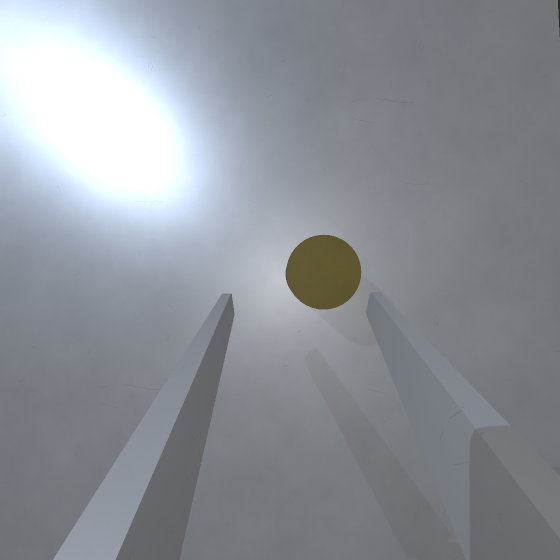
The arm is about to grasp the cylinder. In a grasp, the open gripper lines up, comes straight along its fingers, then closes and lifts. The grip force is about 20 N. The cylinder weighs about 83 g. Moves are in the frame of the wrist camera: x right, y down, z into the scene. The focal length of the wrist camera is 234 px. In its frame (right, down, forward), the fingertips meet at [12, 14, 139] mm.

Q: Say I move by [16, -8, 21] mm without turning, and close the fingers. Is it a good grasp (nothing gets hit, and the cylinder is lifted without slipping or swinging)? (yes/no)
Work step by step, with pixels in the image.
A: Open fingertips: [262, 289] and [379, 288]
Their height above the table: 43 mm
Way in: clear.
The fingers overlap it by 12 mm from their tips.
Width at the pads: 47 mm
Once gripped, the pads press on it about 15° from head-on.
Weight: about 83 g
Center of mass: [318, 273]
The pads can hold that.
Answer: yes
